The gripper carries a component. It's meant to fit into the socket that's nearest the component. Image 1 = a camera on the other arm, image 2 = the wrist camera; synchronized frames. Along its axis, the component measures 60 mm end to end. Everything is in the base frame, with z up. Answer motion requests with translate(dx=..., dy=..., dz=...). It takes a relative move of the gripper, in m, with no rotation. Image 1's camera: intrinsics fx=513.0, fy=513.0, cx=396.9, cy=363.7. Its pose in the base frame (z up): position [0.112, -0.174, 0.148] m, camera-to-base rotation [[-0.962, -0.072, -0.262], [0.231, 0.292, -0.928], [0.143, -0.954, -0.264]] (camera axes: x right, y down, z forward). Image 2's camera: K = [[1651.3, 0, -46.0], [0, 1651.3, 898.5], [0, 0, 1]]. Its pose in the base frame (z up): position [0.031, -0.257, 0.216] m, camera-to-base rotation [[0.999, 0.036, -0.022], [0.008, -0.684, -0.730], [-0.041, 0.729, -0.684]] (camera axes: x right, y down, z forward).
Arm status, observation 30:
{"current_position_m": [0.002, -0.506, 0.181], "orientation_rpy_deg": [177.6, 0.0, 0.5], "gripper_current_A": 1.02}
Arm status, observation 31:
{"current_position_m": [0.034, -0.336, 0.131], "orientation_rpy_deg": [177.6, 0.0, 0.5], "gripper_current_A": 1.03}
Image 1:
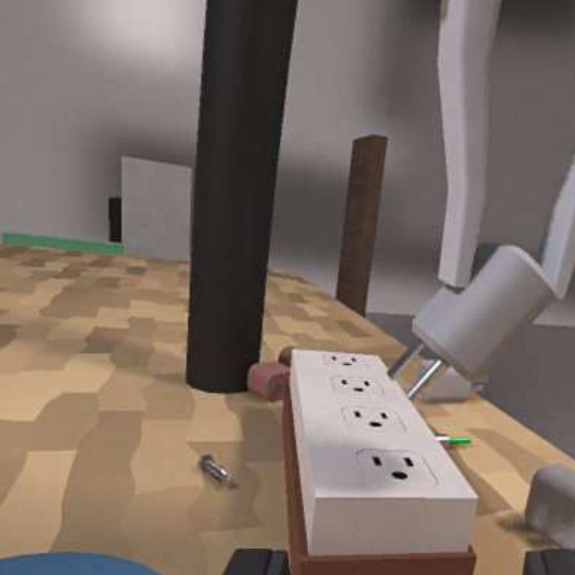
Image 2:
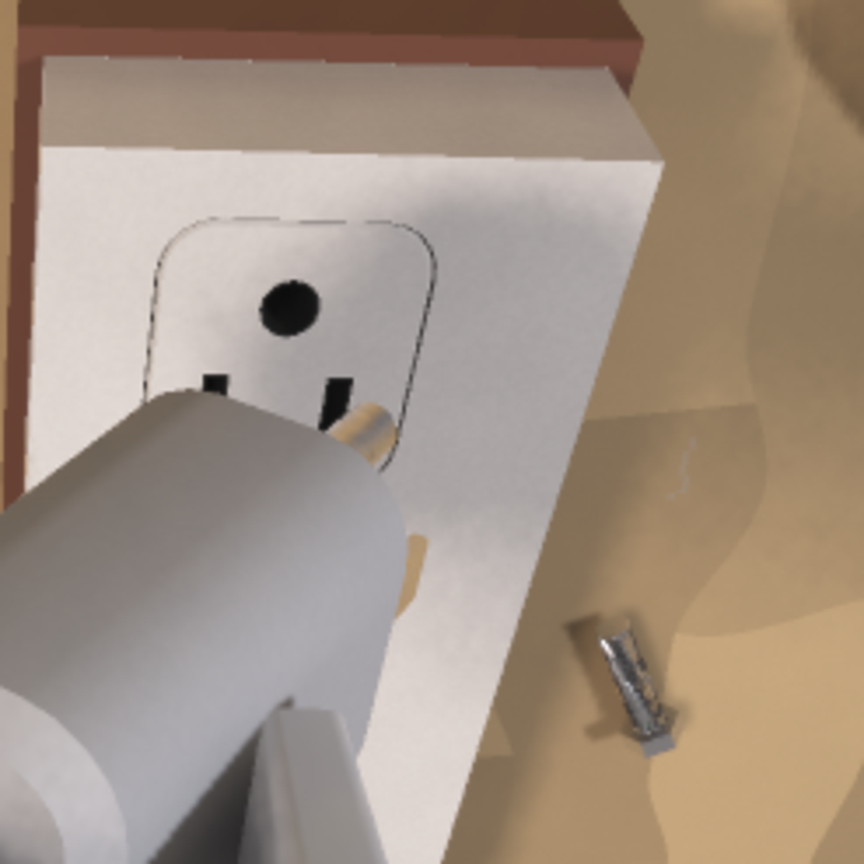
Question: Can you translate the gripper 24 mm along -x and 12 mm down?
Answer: translate(dx=-0.024, dy=0.000, dz=-0.012)
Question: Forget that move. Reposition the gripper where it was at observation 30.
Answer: translate(dx=-0.032, dy=-0.170, dz=0.050)
